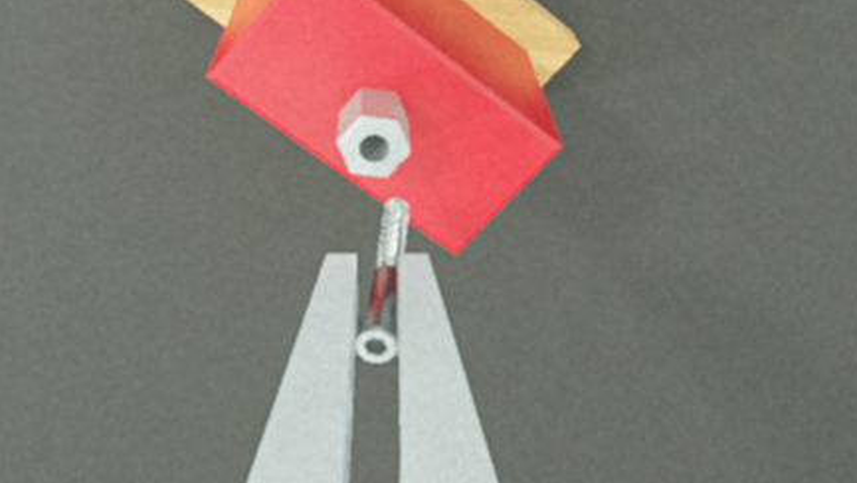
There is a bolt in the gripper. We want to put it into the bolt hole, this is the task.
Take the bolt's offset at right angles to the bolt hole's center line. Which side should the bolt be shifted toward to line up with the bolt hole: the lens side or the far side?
the lens side

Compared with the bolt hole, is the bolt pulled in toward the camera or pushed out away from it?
Pushed out

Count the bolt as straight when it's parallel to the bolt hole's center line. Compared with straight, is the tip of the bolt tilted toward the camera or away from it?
The tip is tilted 4° toward the camera.

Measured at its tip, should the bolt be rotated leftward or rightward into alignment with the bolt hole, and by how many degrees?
Leftward, 7°

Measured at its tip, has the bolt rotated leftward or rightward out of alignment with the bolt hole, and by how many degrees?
Rightward, 7°

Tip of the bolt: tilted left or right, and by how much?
Right by 7°

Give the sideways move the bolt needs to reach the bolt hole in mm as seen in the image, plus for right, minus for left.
-3.5 mm
